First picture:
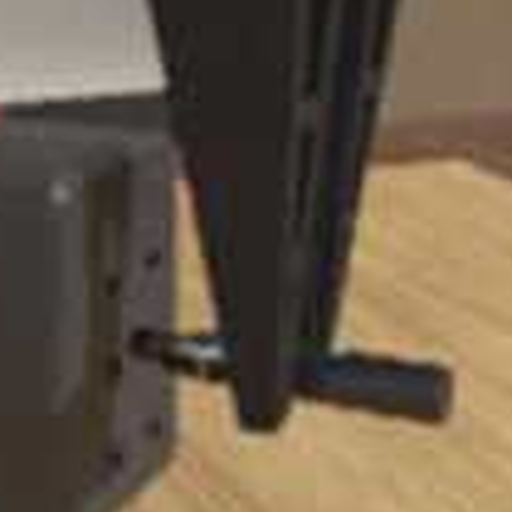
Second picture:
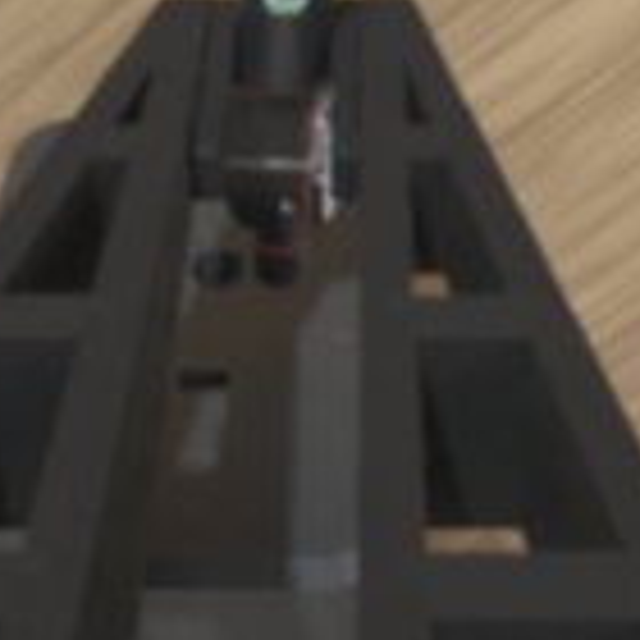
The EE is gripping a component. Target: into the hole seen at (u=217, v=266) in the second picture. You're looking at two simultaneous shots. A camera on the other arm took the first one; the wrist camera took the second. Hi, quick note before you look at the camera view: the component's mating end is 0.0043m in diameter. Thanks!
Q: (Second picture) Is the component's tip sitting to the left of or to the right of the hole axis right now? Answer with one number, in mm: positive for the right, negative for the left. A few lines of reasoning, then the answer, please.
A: Tip at (277, 271), hole at (217, 266)
Gap along the axis ≈ 5.8 mm
Pushed straight in, it lands at (278, 326)
Its miss has a component of 59.3 px to the right
Scale that way ≈ 11.26 px/mm
Offset = 59.3 / 11.26 = 5.3 mm
Answer: 5.3
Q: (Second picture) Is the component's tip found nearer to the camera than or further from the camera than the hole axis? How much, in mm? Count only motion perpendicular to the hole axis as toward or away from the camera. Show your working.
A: The second picture: tip at (277, 271), hole at (217, 266)
The first picture: tip at (135, 341), hole at (114, 373)
Let g be the gap along the axis, d the offset away from the second picture's camera, and s the offset to the right in the second picture
s ≈ 5.3 mm
In the second picture it looks -0.8 mm out along the axis: 0.75 g + 0.67 d - 0.02 s = -0.8
In the first picture it looks -4.4 mm across the axis (down is positive): 0.89 d + 0.45 s = -4.4
Solving: g = 5.9 mm, d = -7.6 mm
Answer: nearer, 7.6 mm
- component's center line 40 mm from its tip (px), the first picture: (424, 393)
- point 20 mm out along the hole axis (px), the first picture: (251, 391)
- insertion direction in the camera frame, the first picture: [-0.95, -0.10, 0.30]
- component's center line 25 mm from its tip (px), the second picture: (286, 13)
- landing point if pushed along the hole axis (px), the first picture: (94, 336)
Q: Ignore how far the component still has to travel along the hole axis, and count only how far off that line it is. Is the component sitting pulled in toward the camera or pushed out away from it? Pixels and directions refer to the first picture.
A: Pulled in toward the camera, 8.1 mm.
